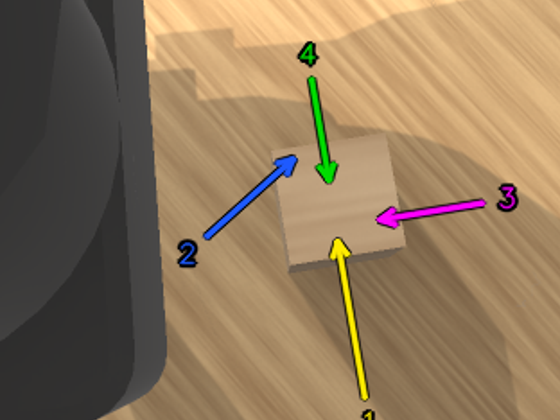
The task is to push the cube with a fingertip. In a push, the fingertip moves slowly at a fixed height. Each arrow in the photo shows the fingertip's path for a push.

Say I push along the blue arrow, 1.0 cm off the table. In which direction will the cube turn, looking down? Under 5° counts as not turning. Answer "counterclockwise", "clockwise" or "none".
clockwise
